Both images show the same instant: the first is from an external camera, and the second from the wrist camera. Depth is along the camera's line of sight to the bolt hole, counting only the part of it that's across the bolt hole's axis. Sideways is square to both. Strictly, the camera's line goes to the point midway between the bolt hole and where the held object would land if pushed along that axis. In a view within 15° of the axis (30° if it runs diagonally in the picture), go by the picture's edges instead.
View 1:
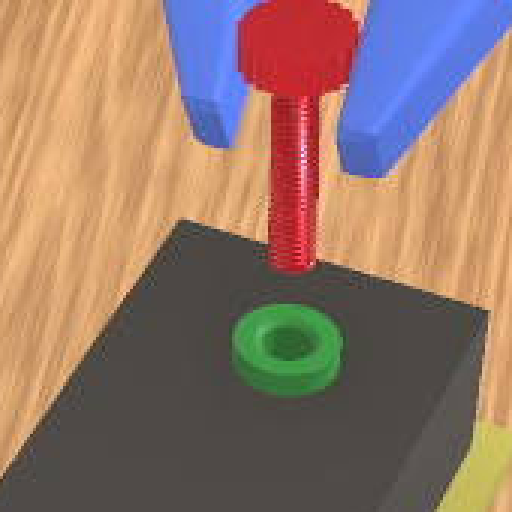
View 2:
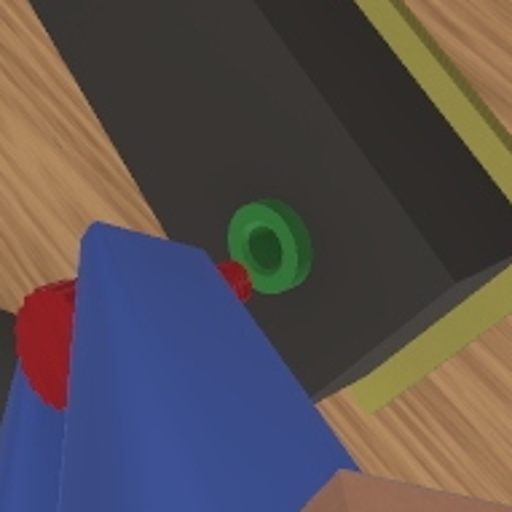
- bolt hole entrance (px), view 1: (287, 339)
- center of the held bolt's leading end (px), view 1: (292, 259)
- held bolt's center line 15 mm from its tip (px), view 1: (295, 142)
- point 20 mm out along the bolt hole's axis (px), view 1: (300, 187)
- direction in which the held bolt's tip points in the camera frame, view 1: [0.07, 0.77, 0.64]
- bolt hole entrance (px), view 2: (261, 248)
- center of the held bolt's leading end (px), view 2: (236, 281)
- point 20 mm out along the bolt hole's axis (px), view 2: (146, 291)
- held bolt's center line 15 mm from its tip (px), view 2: (147, 313)
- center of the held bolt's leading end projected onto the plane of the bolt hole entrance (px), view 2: (280, 264)
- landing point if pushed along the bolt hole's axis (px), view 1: (286, 319)
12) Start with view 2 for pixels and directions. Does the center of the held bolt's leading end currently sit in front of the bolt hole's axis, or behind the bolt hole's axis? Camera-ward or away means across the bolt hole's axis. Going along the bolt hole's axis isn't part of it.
in front
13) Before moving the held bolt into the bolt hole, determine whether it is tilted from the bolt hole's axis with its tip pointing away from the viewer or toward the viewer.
away
